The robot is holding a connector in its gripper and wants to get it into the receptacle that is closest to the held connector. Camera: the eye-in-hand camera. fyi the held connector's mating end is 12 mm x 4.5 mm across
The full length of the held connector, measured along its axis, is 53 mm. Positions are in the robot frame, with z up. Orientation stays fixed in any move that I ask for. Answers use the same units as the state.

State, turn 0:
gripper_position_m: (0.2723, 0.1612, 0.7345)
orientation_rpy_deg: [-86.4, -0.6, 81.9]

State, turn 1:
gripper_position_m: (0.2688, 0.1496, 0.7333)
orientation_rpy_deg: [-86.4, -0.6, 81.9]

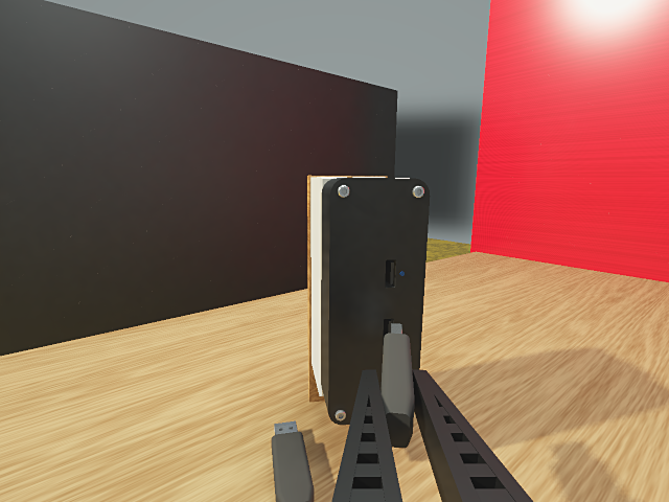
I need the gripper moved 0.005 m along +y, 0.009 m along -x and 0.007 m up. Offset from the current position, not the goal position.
(-0.0090, 0.0050, 0.0070)
